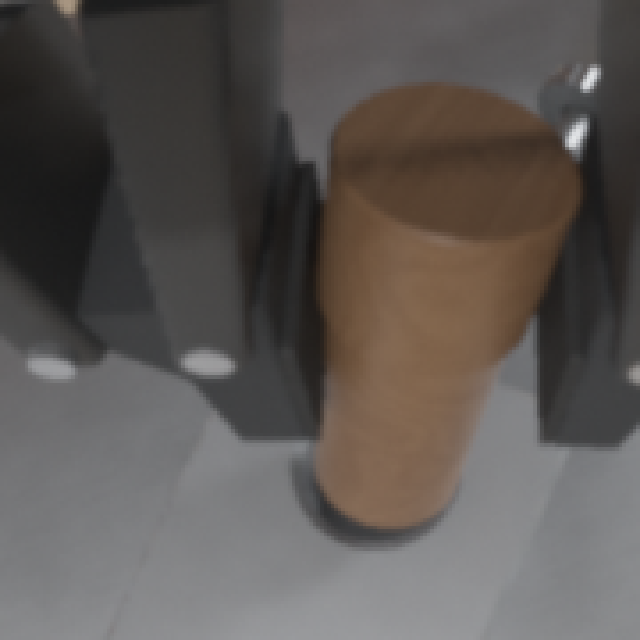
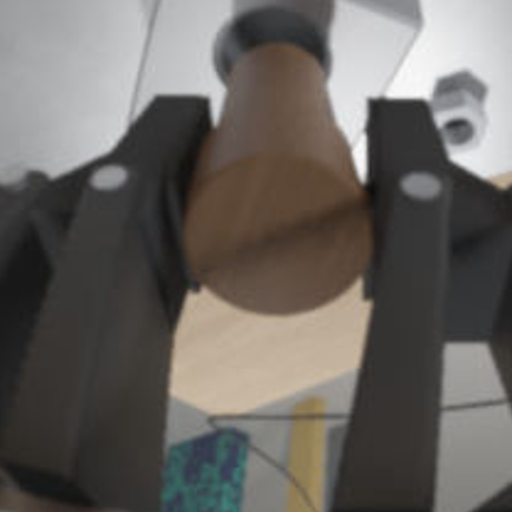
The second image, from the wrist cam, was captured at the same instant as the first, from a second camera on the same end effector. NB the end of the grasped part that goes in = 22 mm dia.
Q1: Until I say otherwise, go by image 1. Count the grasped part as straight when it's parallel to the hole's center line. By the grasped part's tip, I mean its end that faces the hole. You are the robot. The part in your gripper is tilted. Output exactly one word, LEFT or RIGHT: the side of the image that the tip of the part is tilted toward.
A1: LEFT
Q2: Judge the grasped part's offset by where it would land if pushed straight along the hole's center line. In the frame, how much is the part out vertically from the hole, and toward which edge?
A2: 2.0 mm, toward the bottom edge
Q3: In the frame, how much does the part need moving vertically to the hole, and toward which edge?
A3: 2.0 mm, toward the top edge
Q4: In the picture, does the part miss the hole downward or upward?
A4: It misses downward in the picture.
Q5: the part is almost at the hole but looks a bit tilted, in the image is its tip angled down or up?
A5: its tip is angled down.
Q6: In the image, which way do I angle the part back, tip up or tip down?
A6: Tip up
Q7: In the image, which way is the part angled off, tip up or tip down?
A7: Tip down
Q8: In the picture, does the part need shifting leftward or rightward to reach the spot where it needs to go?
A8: It needs shifting leftward.
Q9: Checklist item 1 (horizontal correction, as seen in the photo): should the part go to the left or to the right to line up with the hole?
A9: Left
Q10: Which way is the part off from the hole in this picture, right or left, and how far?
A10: Right, 2.4 mm
